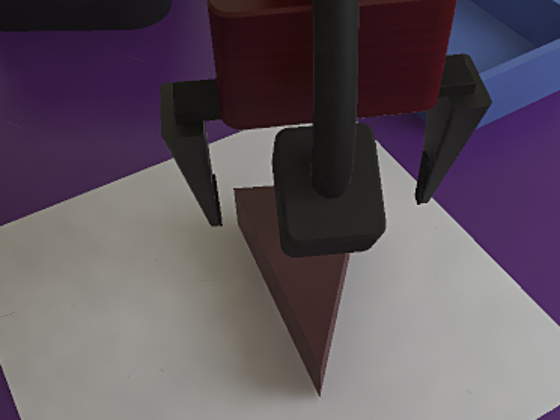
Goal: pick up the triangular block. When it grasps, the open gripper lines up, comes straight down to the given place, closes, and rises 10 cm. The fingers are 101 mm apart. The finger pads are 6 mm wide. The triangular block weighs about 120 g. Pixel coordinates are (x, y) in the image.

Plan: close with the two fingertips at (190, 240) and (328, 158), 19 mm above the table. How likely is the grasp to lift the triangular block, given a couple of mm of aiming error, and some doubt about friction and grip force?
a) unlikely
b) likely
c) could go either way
c
